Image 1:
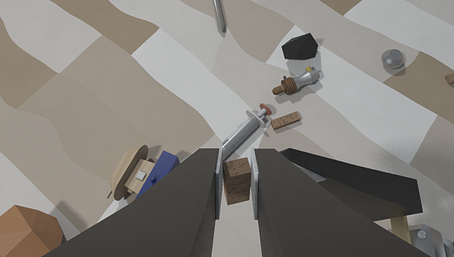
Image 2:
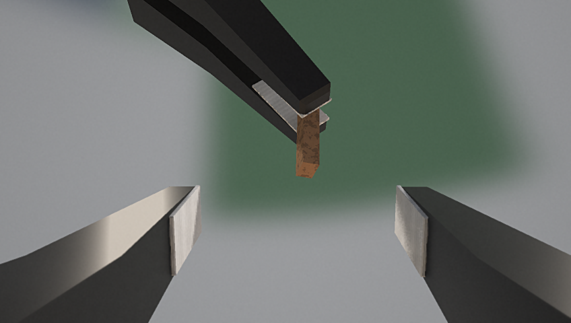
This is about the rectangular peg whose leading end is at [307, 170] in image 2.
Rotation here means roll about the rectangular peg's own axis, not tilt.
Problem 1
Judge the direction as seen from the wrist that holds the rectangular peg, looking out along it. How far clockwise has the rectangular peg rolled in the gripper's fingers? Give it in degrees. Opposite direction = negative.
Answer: -14.3
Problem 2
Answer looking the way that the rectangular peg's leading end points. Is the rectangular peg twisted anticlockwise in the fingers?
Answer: yes
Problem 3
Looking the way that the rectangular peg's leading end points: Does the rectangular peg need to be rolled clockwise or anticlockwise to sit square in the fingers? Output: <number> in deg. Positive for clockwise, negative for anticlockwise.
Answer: 14.3
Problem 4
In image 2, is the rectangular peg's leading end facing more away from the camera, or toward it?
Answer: toward
